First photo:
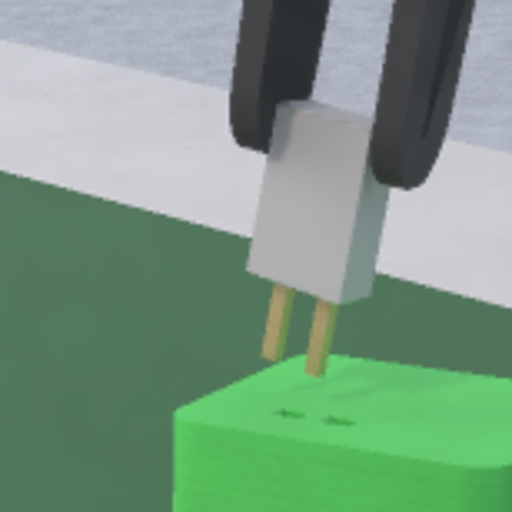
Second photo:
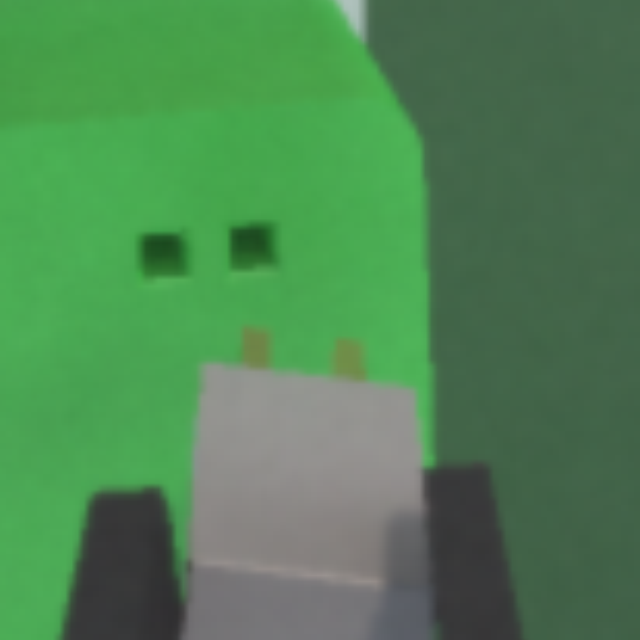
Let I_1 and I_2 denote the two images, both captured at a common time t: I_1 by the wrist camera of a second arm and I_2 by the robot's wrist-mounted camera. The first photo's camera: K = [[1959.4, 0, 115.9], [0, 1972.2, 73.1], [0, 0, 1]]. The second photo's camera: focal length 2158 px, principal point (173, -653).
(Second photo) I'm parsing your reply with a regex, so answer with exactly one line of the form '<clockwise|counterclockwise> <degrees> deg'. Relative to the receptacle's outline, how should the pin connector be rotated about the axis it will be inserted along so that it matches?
counterclockwise 7.7 deg

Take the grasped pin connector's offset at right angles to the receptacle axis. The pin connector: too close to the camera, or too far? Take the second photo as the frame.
Too far

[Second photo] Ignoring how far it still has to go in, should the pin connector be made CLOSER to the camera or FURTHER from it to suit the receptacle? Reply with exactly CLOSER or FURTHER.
CLOSER

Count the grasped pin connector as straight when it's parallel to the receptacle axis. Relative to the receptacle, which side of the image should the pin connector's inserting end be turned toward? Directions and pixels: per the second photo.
Left

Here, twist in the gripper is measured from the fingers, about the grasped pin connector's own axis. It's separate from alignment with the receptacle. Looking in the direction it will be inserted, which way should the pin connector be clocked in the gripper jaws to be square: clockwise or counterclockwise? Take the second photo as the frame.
Counterclockwise

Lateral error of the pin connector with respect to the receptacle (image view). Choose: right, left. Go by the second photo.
Right

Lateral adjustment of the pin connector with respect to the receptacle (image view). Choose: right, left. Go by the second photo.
Left

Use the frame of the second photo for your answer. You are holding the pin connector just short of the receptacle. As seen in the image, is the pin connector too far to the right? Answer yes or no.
Yes
